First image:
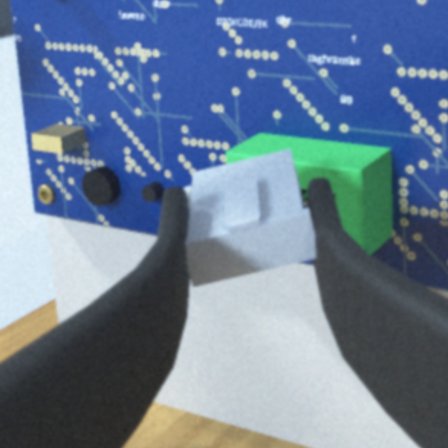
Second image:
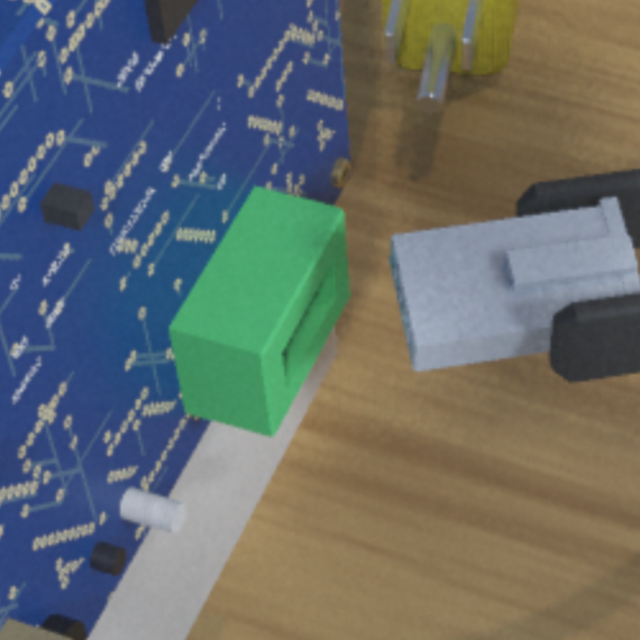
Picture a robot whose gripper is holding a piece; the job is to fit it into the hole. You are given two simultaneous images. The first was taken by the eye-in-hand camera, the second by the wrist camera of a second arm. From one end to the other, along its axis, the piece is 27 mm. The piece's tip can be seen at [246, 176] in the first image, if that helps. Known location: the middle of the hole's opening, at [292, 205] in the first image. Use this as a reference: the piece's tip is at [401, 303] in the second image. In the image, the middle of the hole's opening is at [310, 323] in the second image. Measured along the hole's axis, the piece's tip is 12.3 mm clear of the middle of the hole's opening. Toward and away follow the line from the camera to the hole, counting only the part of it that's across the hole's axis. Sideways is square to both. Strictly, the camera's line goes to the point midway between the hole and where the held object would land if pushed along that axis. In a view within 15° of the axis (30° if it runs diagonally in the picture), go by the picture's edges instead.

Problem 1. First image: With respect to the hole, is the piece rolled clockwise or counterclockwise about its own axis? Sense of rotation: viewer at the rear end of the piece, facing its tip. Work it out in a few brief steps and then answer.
Across its tip, its midline runs from [197, 188] to [294, 164]
Matched to the hole, that would run from [196, 179] to [296, 173]
So it's rolled about 11° counterclockwise
Final answer: Counterclockwise

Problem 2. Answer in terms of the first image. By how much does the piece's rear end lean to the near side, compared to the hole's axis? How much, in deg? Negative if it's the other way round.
26

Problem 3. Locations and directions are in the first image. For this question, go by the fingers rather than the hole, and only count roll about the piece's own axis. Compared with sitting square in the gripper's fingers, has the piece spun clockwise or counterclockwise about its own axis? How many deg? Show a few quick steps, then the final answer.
Across its tip, its midline runs from [197, 188] to [294, 164]
Square in the fingers, that would run from [196, 179] to [296, 173]
So it's rolled about 11° counterclockwise
Final answer: Counterclockwise, 11°

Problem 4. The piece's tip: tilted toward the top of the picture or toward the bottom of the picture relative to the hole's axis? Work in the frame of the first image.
Up

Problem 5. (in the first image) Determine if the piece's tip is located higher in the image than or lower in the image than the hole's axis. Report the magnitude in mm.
Higher, 7.6 mm

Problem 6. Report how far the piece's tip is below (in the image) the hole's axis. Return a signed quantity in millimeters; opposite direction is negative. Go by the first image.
-7.6
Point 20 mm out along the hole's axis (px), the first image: [227, 250]
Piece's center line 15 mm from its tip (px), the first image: [248, 214]
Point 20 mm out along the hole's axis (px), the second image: [466, 366]
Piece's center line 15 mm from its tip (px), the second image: [529, 285]
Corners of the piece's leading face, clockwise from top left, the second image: [389, 235], [414, 347], [412, 371], [388, 262]
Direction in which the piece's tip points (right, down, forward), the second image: [-0.98, 0.16, -0.12]
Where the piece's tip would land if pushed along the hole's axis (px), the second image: [301, 277]
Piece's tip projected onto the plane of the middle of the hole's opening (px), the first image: [285, 153]

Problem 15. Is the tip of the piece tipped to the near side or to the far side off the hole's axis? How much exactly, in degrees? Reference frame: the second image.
Near side, 23°

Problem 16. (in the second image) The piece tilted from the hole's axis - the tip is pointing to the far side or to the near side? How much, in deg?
Near side, 23°
